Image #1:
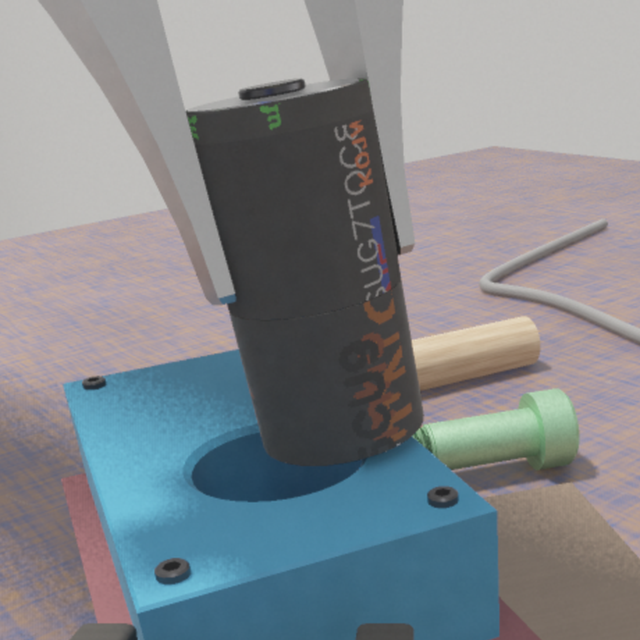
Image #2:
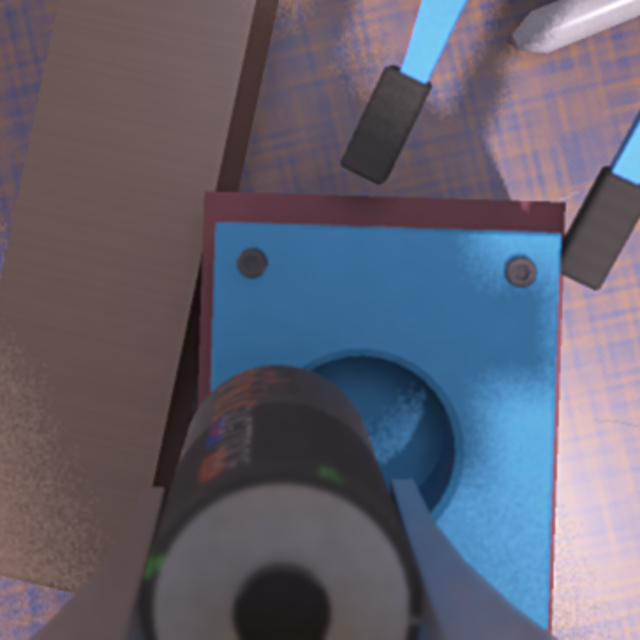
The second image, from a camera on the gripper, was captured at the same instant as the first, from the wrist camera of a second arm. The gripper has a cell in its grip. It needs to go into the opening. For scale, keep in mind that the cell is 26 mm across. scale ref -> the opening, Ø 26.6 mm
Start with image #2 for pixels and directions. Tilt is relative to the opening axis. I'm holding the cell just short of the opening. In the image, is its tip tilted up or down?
Up
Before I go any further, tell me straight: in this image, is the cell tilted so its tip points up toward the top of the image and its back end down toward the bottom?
Yes
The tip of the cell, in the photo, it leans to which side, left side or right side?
left
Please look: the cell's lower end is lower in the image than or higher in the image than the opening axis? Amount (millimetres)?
1 mm lower
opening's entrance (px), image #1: [276, 457]
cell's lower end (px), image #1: [344, 430]
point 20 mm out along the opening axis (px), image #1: [258, 333]
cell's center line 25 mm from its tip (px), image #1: [311, 277]
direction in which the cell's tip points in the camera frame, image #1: [0.16, 0.87, 0.47]
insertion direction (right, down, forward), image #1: [0.06, 0.87, 0.48]
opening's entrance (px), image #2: [361, 450]
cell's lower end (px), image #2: [277, 455]
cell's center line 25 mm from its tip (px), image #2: [278, 516]
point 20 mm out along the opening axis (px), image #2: [362, 488]
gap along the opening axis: 1 mm
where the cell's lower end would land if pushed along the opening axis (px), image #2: [277, 453]
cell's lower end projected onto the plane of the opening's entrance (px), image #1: [345, 437]
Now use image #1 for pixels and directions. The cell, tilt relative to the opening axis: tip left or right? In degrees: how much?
5.4° right
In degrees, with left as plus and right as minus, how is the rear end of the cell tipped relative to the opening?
+5.4°
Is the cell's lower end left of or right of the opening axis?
right
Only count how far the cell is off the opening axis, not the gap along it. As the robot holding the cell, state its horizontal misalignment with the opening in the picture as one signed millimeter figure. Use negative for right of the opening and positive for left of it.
-11 mm
